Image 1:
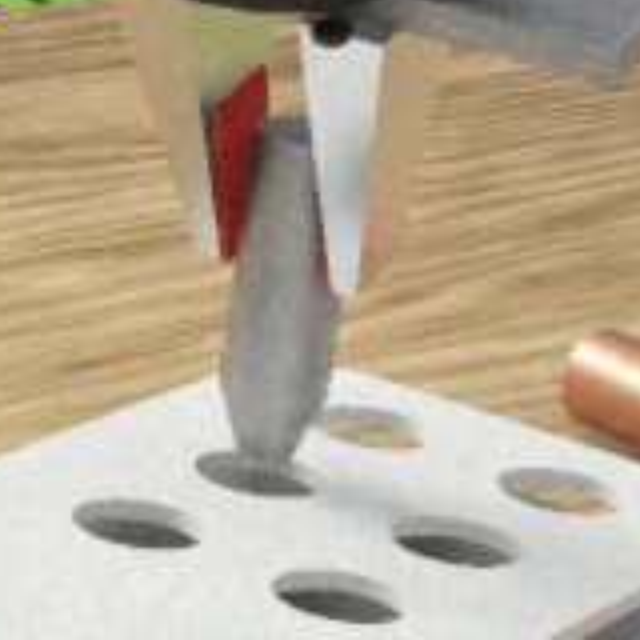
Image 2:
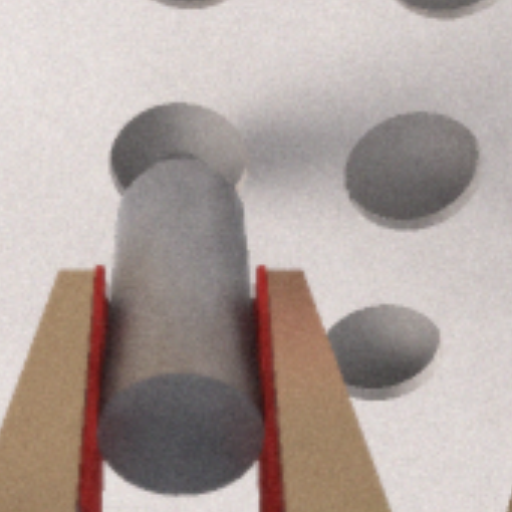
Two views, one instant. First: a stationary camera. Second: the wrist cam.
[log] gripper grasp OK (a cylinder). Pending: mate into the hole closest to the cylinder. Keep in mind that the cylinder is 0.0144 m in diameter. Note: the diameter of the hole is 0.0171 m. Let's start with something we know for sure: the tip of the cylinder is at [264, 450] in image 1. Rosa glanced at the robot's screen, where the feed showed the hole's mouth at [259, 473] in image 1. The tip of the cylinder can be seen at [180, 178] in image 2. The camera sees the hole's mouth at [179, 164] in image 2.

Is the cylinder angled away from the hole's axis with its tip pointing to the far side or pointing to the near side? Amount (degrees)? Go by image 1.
0°

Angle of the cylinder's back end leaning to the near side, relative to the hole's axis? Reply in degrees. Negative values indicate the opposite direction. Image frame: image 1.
0

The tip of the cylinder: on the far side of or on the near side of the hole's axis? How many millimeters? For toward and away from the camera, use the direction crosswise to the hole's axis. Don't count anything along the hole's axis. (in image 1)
0.1 mm to the near side

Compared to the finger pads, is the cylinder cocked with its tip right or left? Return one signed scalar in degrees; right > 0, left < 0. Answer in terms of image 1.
0

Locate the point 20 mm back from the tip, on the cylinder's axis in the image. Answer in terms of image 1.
[286, 300]

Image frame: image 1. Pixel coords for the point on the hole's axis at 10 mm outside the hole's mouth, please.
[270, 399]

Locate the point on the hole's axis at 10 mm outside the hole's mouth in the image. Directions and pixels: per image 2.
[179, 209]

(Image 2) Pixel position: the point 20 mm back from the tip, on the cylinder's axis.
[180, 279]

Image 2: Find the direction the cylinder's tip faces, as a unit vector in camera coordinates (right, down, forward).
[0.00, -0.50, 0.87]

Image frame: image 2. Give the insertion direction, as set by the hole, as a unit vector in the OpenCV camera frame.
[0.00, -0.50, 0.87]

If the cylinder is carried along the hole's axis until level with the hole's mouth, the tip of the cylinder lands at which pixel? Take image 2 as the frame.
[180, 165]

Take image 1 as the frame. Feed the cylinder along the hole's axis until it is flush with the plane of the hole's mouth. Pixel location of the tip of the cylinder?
[260, 474]
